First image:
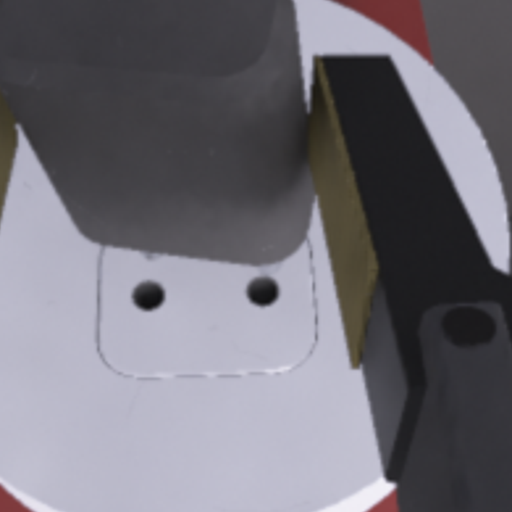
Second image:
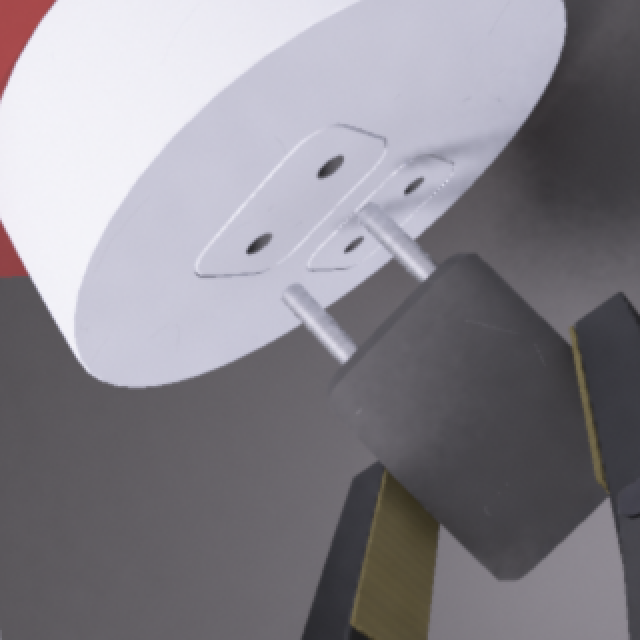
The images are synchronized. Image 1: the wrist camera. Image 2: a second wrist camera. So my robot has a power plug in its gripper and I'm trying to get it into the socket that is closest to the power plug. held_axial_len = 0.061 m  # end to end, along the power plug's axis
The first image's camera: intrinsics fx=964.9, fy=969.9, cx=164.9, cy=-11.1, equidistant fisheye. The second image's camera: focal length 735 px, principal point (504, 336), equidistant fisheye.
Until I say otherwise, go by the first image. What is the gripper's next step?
Swing the power plug's rear end 6 deg right, pivoting on its tip. Twist it 13 deg counterclockwise, as seen from its rear end. Shift the power plug 1 mm left and 3 mm to the near side. Then guide it straight in.
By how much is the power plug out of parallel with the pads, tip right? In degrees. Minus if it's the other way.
11
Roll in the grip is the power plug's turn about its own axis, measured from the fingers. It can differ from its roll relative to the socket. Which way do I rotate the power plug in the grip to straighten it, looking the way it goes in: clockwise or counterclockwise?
counterclockwise
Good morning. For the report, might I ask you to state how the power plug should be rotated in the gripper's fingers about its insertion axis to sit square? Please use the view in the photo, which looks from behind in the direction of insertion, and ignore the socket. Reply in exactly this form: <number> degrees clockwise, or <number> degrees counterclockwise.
13 degrees counterclockwise
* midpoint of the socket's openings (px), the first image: (205, 293)
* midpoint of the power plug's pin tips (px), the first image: (210, 256)
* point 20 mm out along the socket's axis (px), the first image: (199, 242)
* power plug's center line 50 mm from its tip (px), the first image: (150, 75)
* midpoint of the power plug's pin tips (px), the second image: (326, 250)
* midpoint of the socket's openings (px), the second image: (293, 206)
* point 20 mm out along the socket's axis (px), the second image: (362, 295)
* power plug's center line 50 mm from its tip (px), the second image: (534, 462)
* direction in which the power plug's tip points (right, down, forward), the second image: [-0.70, -0.70, 0.10]
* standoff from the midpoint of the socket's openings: 9 mm
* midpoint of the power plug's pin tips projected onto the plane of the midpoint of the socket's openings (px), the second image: (297, 211)
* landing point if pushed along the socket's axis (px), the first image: (212, 279)
